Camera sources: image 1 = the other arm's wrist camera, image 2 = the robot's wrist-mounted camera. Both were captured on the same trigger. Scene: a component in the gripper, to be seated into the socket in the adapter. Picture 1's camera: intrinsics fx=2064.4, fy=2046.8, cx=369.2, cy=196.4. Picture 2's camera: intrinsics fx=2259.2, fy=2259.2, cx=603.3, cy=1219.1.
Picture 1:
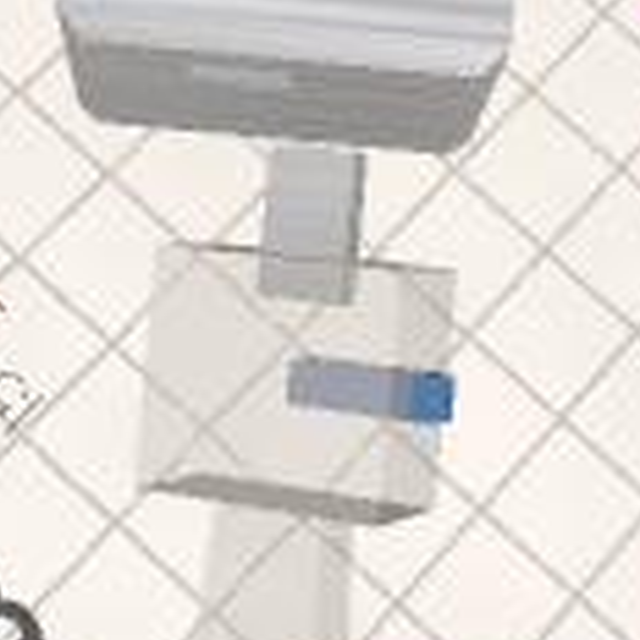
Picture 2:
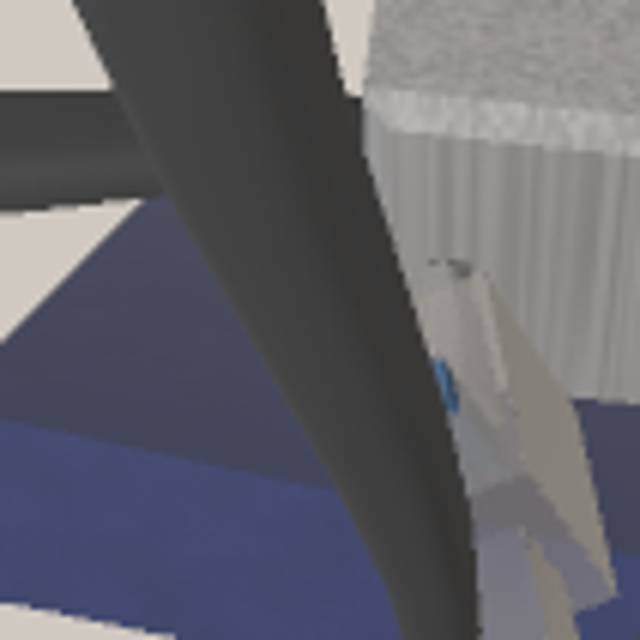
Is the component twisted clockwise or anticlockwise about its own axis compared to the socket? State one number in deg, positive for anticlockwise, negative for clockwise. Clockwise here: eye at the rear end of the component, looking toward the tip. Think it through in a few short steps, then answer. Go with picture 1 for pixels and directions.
Across its tip, its midline runs from [277, 144] to [361, 151]
Matched to the socket, that would run from [273, 143] to [365, 152]
So it's rolled about 25° anticlockwise
Final answer: 25
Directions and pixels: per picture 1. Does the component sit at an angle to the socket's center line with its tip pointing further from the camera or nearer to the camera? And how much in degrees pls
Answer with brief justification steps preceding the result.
If it were straight, the component would be seen about 74° from end-on
It's seen about 89° from end-on
Its rear end leans 89 - 74 = 15° further from the camera, so its tip points nearer to the camera
Final answer: nearer, 15°
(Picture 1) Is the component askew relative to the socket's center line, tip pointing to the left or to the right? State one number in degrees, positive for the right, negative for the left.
0
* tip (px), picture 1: [319, 147]
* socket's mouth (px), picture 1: [241, 75]
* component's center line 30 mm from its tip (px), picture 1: [277, 579]
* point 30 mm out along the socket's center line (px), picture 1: [198, 510]
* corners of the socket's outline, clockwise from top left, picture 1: [189, 64], [293, 73], [291, 87], [189, 77]
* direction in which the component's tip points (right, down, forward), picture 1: [0.09, -1.00, -0.01]
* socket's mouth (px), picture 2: [450, 293]
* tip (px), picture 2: [449, 289]
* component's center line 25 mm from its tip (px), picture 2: [508, 571]
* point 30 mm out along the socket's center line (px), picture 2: [413, 622]
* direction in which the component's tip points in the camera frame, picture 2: [-0.19, -0.93, 0.30]
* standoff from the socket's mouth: 4.6 mm
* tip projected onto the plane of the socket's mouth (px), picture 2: [455, 240]
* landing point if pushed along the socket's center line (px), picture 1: [324, 85]
